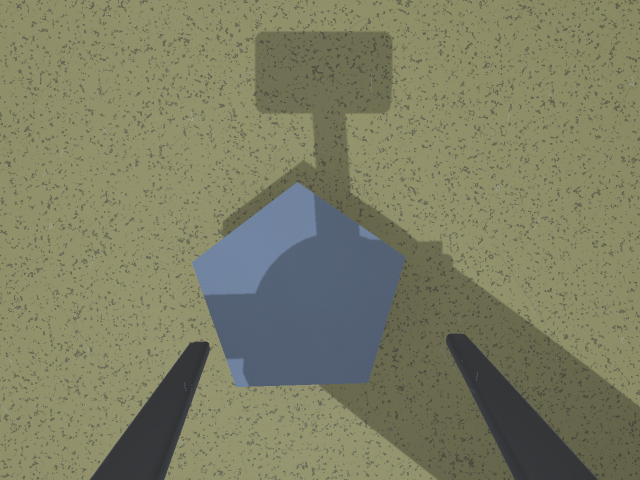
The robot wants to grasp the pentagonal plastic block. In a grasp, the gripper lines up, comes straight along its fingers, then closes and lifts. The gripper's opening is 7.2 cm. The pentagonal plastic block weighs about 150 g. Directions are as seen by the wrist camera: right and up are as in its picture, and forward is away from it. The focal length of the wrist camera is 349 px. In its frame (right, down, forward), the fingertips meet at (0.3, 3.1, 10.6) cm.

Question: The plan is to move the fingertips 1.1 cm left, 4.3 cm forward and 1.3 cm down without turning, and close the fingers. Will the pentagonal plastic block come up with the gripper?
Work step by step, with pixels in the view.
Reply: Open fingertips: (215, 344) and (383, 339)
Their height above the table: 1.8 cm
Way in: clear.
The fingers overlap it by 2.4 cm from their tips.
Width at the pads: 5.2 cm
Once gripped, the pads press on it about 20° from head-on.
Weight: about 150 g
Center of mass: (302, 286)
The pads can hold that.
Answer: Yes.

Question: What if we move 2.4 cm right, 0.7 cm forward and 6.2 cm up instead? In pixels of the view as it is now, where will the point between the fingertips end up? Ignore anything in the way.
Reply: (401, 145)

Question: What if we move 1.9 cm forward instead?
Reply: (327, 327)

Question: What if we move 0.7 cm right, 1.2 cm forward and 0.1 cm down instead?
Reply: (347, 335)

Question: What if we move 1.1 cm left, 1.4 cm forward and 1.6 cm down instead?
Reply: (294, 377)

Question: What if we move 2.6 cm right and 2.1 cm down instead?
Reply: (415, 411)

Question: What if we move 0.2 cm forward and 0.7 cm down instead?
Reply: (328, 363)
